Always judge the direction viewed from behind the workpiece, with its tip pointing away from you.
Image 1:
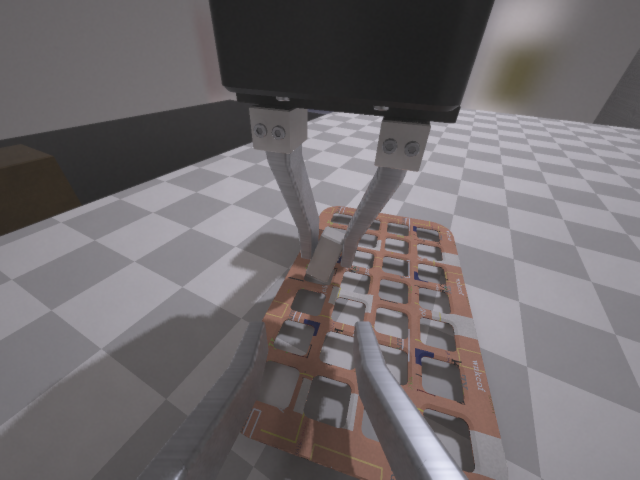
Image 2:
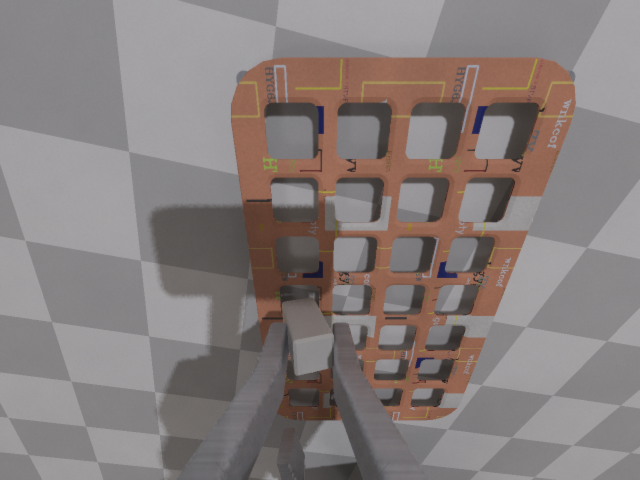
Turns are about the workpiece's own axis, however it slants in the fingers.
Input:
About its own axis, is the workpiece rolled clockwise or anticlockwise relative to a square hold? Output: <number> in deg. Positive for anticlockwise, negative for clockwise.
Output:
2
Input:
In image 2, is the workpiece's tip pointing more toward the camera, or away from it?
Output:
away
